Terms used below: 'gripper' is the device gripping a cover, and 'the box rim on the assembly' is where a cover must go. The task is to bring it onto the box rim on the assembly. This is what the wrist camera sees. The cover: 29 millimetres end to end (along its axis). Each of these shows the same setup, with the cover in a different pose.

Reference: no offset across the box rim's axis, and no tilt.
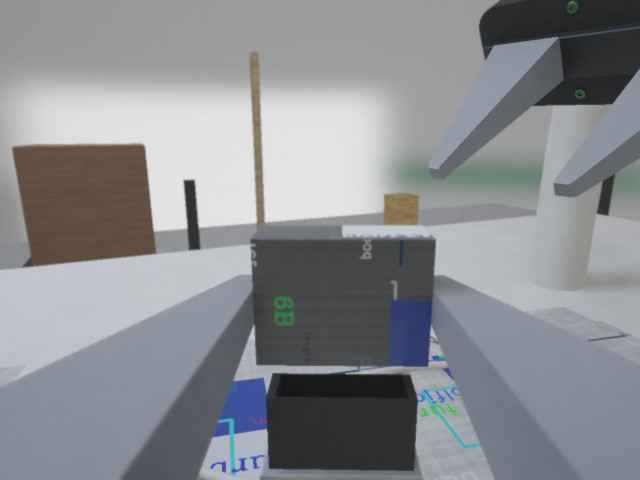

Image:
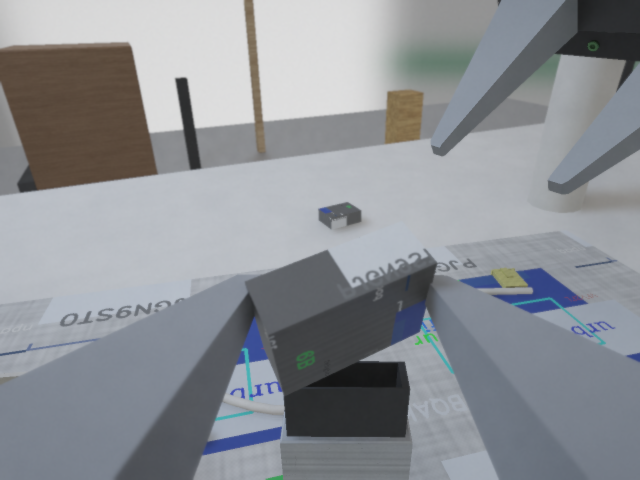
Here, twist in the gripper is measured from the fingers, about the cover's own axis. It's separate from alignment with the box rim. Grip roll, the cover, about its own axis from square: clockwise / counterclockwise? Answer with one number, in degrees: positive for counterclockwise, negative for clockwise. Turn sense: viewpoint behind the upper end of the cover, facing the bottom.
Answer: 27
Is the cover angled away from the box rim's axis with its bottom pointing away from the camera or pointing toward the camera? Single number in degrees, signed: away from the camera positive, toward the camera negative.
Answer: 21
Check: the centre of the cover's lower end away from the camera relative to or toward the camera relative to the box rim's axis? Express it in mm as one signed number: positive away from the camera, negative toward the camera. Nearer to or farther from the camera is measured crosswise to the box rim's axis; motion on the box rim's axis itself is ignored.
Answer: -4.6
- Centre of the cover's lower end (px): (342, 340)
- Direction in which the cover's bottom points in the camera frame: [0.03, 0.66, 0.75]

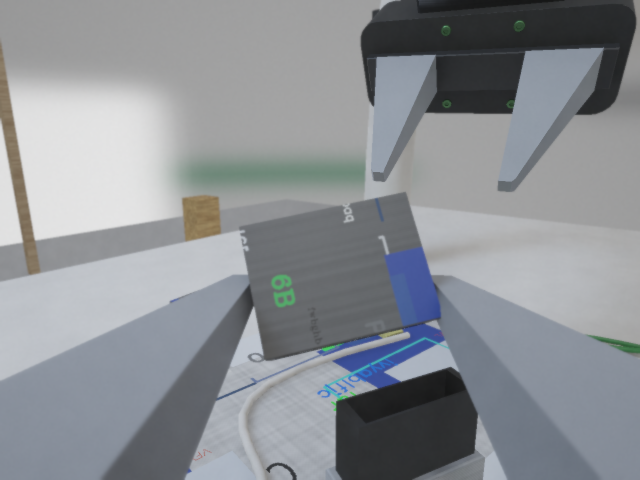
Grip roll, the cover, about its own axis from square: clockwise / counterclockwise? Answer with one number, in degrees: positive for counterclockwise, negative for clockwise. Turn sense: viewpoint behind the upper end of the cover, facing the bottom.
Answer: 3
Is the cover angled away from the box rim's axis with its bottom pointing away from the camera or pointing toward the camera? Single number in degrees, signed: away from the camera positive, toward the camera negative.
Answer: -27
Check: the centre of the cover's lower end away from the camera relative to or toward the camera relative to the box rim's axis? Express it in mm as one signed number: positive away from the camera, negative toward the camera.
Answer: -7.3
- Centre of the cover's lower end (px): (352, 340)
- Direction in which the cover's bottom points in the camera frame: [0.23, 0.94, -0.25]

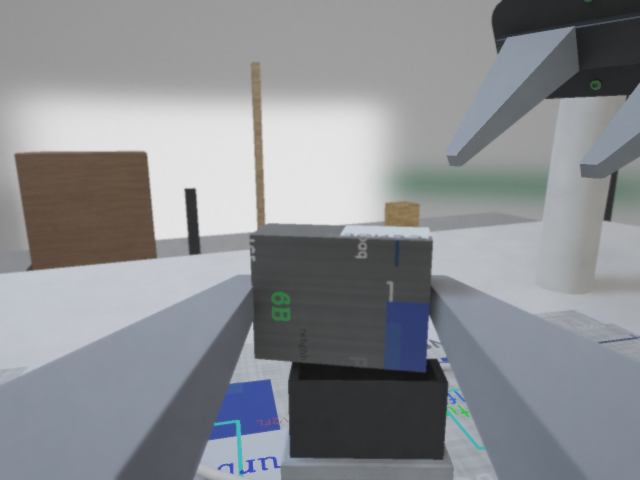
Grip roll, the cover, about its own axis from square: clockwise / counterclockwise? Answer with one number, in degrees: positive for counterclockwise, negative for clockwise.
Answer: -8
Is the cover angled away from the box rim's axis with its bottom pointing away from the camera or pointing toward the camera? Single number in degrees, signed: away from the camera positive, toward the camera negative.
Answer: 0
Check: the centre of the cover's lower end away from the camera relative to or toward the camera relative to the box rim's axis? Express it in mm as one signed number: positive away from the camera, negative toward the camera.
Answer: 3.0
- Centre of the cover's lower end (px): (341, 351)
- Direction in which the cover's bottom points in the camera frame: [0.00, 0.97, 0.23]

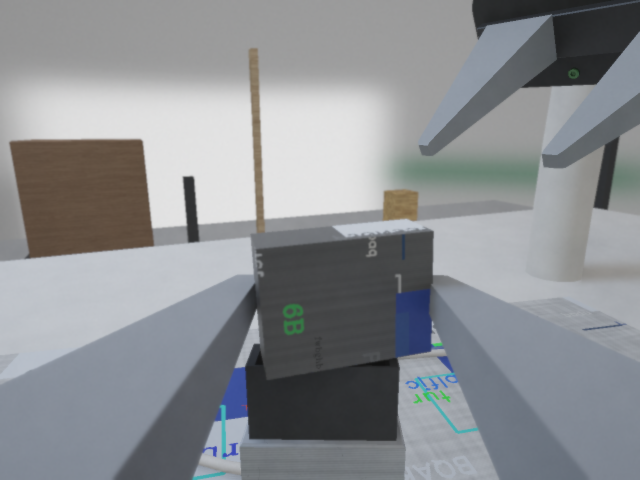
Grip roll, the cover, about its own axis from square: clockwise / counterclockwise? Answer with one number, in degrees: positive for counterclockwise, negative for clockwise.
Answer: 15
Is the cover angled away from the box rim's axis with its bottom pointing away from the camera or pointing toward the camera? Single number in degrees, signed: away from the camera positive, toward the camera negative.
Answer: 0
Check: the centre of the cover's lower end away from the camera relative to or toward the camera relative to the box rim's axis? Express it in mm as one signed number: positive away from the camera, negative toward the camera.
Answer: 0.0
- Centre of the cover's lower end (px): (344, 351)
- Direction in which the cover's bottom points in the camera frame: [0.04, 0.97, 0.25]

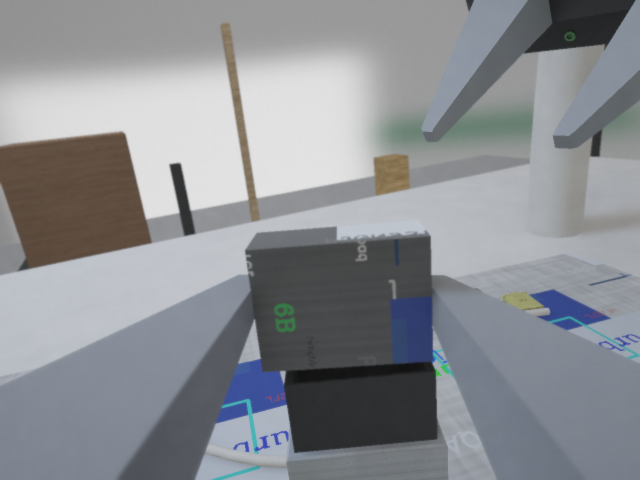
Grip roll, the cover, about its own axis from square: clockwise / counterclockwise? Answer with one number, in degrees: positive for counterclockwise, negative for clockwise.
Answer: 0
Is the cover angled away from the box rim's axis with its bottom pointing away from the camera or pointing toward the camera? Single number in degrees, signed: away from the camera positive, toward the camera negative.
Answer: -2
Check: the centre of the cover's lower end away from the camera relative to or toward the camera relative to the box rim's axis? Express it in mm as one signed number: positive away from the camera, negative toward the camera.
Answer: 0.1
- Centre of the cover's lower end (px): (346, 351)
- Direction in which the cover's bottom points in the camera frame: [0.08, 0.96, 0.28]
